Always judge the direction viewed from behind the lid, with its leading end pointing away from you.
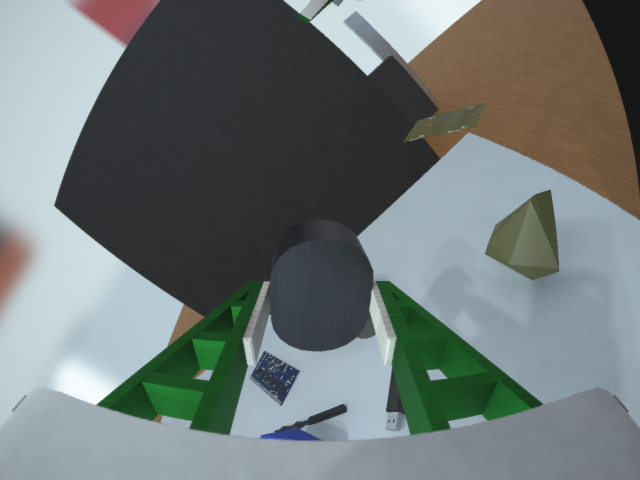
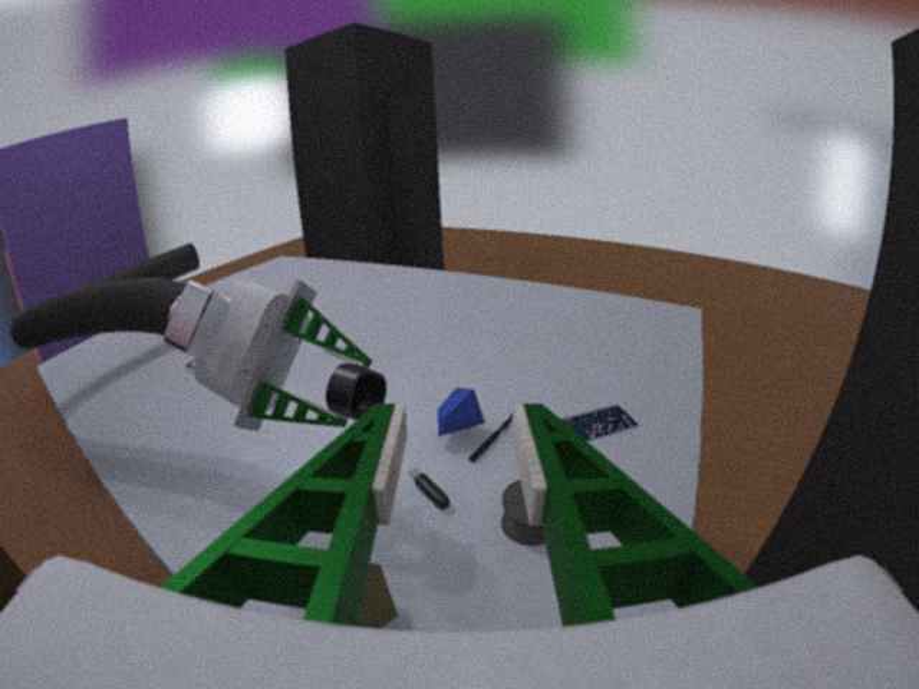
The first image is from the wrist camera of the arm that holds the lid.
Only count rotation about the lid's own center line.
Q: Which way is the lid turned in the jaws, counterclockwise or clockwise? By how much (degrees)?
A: Clockwise, 3°
